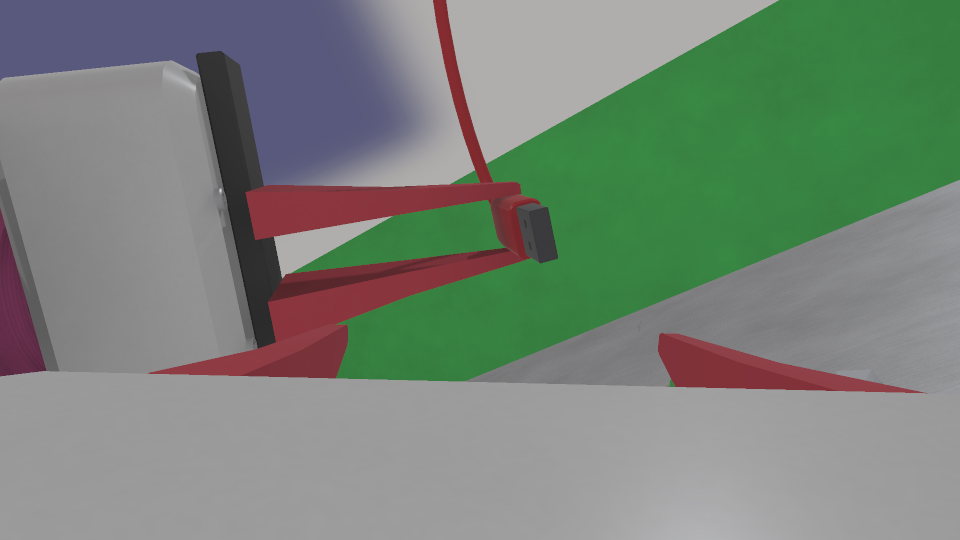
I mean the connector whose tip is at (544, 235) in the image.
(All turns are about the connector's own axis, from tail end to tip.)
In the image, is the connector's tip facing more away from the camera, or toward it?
Toward

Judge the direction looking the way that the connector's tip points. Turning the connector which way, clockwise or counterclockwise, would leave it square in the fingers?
Counterclockwise
